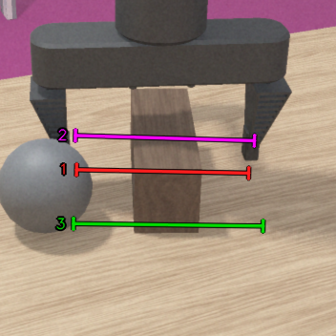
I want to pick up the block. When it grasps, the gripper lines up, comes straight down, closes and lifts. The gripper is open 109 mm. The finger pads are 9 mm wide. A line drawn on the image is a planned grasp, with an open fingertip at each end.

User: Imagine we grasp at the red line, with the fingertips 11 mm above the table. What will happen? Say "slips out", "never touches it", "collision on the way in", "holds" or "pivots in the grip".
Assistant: holds
